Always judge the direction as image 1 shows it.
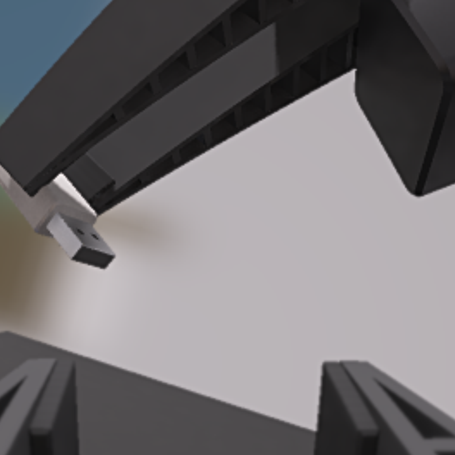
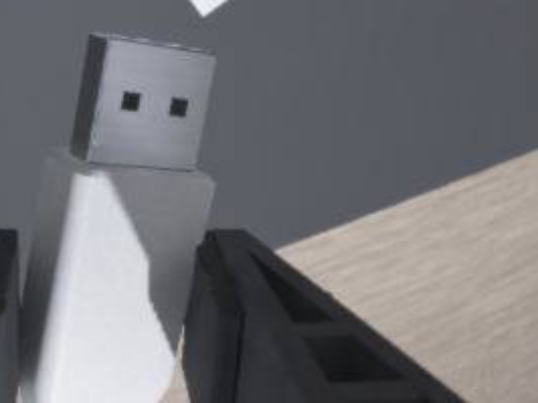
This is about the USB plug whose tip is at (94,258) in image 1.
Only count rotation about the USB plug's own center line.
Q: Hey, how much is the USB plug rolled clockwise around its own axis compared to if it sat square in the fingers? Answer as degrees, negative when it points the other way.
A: -24
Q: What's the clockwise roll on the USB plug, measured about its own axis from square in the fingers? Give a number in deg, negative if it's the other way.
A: -24
